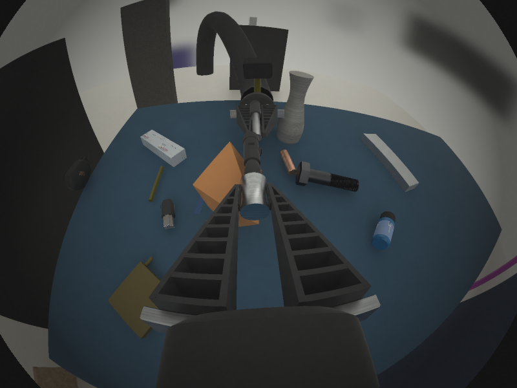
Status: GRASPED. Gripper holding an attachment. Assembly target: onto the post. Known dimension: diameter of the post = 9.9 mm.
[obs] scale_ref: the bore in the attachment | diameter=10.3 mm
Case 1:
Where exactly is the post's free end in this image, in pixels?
(256, 137)
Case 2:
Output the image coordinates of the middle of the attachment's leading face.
(250, 137)
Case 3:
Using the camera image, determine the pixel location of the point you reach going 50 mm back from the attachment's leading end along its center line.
(252, 170)
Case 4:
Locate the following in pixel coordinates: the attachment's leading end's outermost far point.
(251, 143)
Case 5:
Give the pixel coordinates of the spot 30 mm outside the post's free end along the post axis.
(258, 155)
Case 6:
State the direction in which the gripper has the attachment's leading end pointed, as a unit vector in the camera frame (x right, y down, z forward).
[-0.04, -0.75, 0.66]
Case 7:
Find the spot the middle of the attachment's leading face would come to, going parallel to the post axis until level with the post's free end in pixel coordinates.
(250, 136)
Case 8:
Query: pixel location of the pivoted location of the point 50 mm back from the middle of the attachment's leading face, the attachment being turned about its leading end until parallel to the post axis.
(251, 170)
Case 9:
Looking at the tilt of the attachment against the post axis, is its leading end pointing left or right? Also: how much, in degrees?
left, 1°
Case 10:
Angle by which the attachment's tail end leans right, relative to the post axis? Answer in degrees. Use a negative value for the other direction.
1
